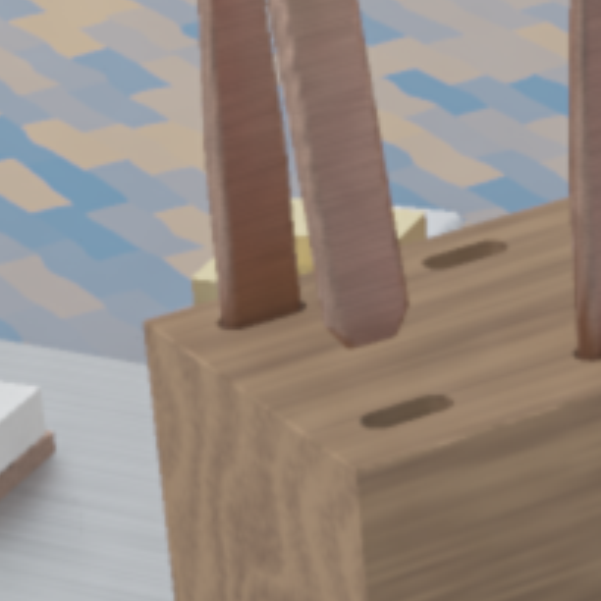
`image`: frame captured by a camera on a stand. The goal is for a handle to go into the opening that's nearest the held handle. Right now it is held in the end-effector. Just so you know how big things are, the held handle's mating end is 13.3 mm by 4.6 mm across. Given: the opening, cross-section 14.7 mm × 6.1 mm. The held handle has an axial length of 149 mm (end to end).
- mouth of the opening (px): (406, 411)
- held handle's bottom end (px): (371, 341)
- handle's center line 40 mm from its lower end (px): (324, 67)
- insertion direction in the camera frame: [0.06, 0.88, 0.47]
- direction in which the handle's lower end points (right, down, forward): [0.15, 0.93, 0.33]
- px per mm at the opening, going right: 7.0
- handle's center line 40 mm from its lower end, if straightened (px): (349, 76)
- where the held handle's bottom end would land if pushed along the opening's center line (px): (375, 393)
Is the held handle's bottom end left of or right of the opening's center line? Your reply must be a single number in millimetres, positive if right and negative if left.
-4.2
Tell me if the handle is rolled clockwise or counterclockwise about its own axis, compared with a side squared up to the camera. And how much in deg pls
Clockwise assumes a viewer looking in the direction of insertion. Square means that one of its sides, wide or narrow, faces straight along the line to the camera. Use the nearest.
counterclockwise, 24°
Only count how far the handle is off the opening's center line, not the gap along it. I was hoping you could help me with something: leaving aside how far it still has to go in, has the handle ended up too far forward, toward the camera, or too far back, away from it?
back
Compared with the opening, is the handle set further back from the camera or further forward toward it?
Further back
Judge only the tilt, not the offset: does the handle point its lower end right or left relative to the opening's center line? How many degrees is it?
right, 5°
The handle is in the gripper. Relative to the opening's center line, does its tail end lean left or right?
left
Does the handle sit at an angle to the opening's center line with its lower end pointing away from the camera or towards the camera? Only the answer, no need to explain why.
towards
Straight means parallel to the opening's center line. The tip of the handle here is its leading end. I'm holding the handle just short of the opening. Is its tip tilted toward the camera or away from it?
Toward the camera.
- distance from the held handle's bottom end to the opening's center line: 8.2 mm
